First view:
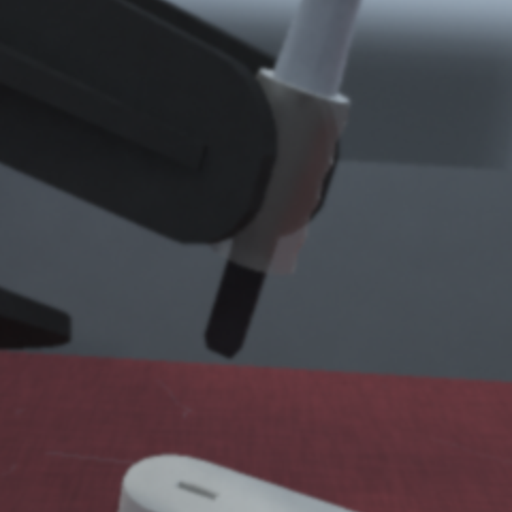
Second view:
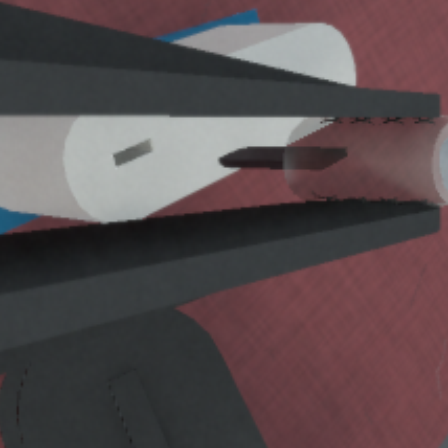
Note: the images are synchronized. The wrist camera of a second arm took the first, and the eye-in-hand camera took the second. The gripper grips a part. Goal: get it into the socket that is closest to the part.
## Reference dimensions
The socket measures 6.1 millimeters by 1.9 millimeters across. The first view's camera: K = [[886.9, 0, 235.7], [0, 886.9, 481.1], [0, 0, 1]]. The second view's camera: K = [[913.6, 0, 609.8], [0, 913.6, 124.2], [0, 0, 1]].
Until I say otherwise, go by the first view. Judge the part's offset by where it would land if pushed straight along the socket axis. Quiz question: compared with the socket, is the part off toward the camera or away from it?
Away from it
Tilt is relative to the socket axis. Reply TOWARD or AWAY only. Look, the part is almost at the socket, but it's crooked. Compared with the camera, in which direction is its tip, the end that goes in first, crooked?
AWAY
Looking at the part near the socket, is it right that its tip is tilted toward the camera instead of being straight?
No
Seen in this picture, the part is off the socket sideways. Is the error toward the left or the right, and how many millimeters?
Toward the left, 0.7 mm
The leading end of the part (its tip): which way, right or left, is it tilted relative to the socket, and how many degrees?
Left, 6°
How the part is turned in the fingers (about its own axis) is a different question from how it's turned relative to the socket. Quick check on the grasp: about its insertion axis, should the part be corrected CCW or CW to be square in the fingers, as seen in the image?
CW
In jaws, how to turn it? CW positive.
+18°
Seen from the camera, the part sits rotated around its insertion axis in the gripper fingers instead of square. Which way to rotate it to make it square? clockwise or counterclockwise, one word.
clockwise
